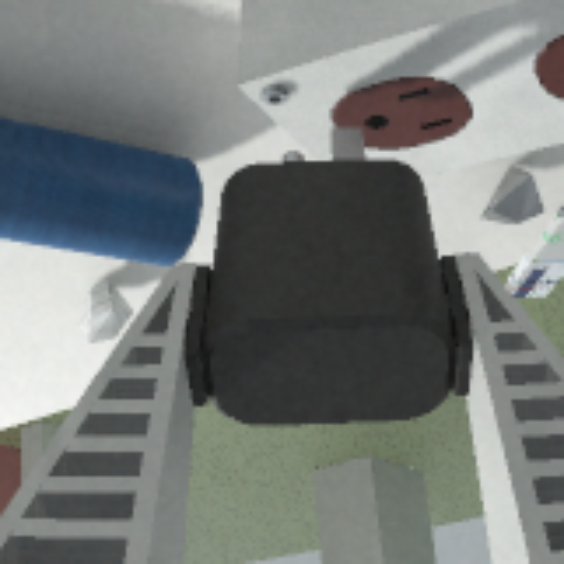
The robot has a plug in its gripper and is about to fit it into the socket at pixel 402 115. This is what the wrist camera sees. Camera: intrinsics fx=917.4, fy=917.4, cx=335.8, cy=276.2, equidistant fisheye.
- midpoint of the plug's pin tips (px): [321, 157]
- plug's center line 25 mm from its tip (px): [324, 229]
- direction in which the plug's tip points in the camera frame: [-0.03, -0.62, 0.78]
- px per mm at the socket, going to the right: 4.8
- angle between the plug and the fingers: 0°
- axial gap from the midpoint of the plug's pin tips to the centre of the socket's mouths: 0.96 cm
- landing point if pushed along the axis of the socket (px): [321, 118]

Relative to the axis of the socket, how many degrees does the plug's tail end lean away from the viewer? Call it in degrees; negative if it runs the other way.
-29

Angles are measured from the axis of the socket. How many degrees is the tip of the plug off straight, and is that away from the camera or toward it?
29°, away from the camera

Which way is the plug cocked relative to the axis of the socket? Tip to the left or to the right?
left

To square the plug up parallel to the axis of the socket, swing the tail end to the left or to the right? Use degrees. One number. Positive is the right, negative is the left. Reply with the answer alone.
-2

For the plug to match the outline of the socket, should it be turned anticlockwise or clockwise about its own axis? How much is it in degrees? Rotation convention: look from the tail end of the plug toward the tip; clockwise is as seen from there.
26° anticlockwise

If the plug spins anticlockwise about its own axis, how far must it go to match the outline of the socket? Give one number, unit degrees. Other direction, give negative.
26
